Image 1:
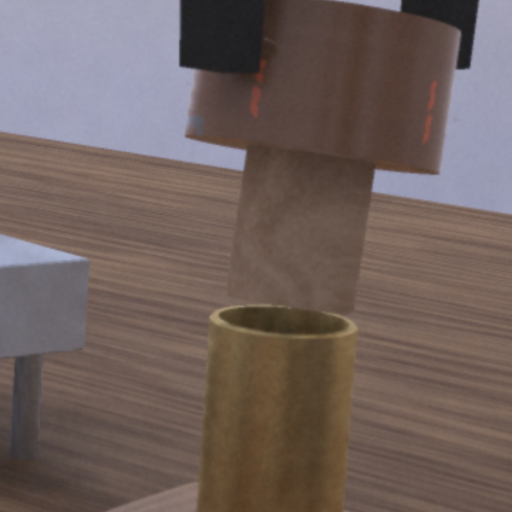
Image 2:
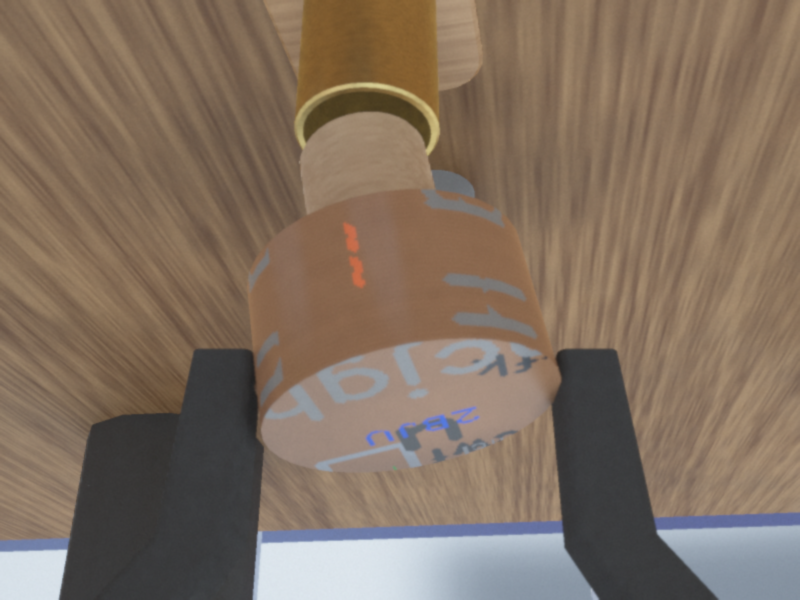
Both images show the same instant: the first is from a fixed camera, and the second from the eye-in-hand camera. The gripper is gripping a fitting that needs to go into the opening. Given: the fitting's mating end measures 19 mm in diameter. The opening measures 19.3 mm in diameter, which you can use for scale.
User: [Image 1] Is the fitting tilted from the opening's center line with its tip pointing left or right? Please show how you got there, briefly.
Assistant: Tip at (288, 305)
30 mm back along its center line: (319, 103)
If it were straight, that would be at (303, 102)
The difference has a component of 15.6 px right
At about 6.9 px/mm, that's 15.6 / 6.9 = 2.3 mm
Its tail end leans asin(2.3 / 30) = 4° that way, so its tip points left
Answer: Left
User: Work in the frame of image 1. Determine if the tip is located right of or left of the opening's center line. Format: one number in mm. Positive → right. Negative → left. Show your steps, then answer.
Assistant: Tip at (288, 305), opening at (283, 319)
Gap along the axis ≈ 2.5 mm
Pushed straight in, it lands at (287, 322)
Its miss has a component of 4.0 px right
Scale that way ≈ 6.82 px/mm
Offset = 4.0 / 6.82 = 0.6 mm
Answer: 0.6
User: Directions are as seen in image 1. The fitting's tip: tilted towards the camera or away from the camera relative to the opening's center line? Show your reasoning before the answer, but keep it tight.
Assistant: If it were straight, the fitting would be seen about 79° from end-on
It's seen about 89° from end-on
Its tail end leans 89 - 79 = 10° away from the camera, so its tip points towards the camera
Answer: Towards
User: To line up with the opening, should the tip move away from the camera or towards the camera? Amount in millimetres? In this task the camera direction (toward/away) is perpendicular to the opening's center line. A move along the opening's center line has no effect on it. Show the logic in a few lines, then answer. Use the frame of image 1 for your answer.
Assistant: Image 1: tip at (288, 305), opening at (283, 319)
Image 2: tip at (361, 154), opening at (367, 135)
Let g be the gap along the axis, d the offset away from image 1's camera, and s the offset to the right in image 1
s ≈ 0.6 mm
In image 1 it looks 2.1 mm out along the axis: 0.98 g + 0.2 d = 2.1
In image 2 it looks -0.7 mm across the axis (right is positive): 0.7 d + 0.71 s = -0.7
Solving: g = 2.5 mm, d = -1.6 mm
Answer: Away, 1.6 mm
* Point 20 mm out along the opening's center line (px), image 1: (293, 185)
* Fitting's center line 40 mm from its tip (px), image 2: (408, 392)
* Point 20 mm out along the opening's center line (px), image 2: (364, 248)
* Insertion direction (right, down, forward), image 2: [0.00, -0.88, 0.47]
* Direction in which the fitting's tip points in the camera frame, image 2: [-0.17, -0.84, 0.51]
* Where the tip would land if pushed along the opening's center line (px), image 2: (362, 141)
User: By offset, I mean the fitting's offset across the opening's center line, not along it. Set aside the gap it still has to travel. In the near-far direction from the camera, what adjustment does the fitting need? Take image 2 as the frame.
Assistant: Move it nearer the camera.
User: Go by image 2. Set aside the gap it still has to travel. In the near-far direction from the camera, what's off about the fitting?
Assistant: It's too far from the camera.
